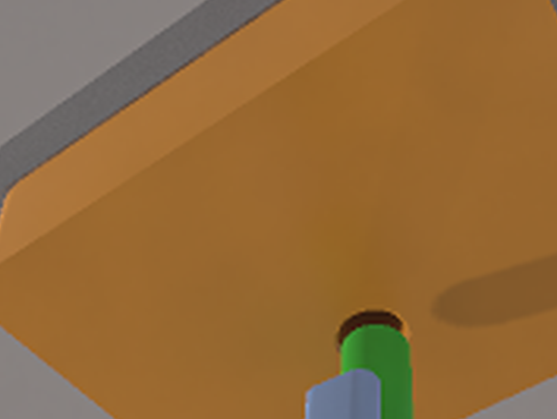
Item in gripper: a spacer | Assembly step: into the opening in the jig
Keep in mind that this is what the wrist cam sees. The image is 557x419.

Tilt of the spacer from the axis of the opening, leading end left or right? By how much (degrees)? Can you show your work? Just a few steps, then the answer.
Leading end at [376, 350]
10 mm back along its center line: [376, 386]
If it were straight, that would be at [383, 387]
The difference has a component of 7.0 px left
At about 5.34 px/mm, that's 7.0 / 5.34 = 1.3 mm
Its back end leans asin(1.3 / 10) = 7° that way, so its leading end points right
So: 7° right

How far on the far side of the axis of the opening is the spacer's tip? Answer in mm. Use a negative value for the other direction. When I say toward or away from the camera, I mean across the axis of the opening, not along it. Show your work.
Leading end at [376, 350], opening at [372, 338]
Gap along the axis ≈ 5.4 mm
Pushed straight in, it lands at [372, 332]
Its miss has a component of 5.6 px closer to the camera
Scale that way ≈ 3.6 px/mm
Offset = 5.6 / 3.6 = 1.6 mm
So: -1.6

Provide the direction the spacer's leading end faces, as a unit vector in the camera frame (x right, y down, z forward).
[0.09, -0.62, 0.78]

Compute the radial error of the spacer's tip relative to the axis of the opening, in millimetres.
1.6
